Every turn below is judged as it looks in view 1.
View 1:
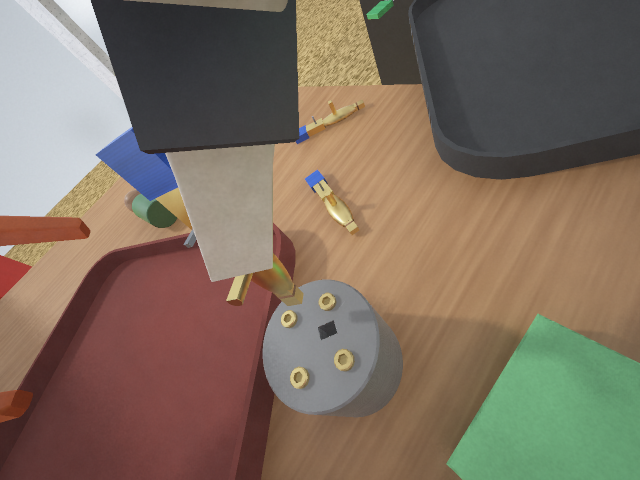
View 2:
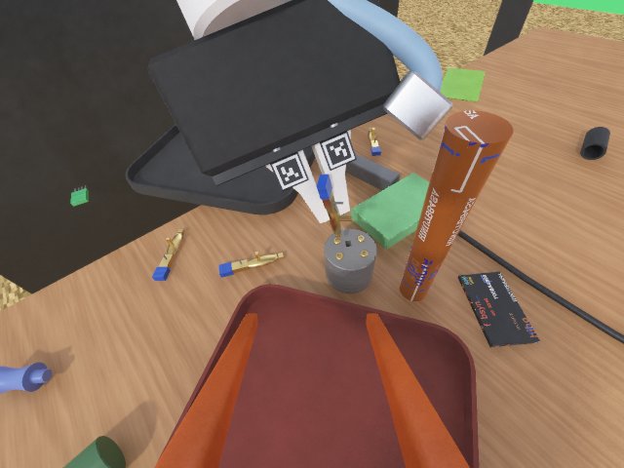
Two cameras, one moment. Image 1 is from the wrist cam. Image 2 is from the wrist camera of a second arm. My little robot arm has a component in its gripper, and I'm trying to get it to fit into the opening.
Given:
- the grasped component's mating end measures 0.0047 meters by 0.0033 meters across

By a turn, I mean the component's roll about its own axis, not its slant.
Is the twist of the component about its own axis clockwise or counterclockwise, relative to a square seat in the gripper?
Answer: Clockwise
